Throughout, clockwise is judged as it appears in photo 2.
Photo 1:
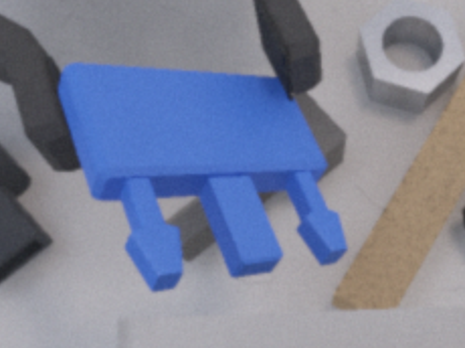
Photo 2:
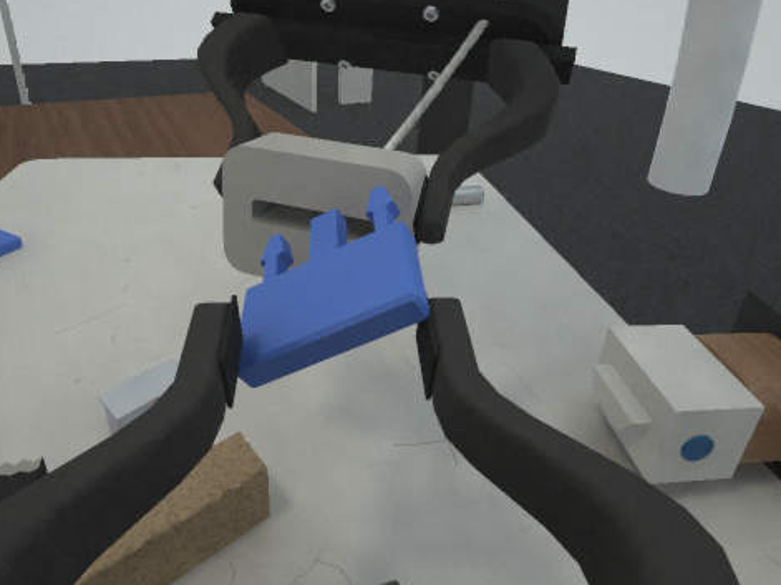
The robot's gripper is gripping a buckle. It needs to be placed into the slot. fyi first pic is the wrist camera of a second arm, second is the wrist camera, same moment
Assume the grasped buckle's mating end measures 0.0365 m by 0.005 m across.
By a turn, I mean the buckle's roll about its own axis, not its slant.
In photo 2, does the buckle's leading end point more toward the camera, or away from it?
away

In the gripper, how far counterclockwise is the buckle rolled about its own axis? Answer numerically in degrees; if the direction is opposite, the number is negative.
30
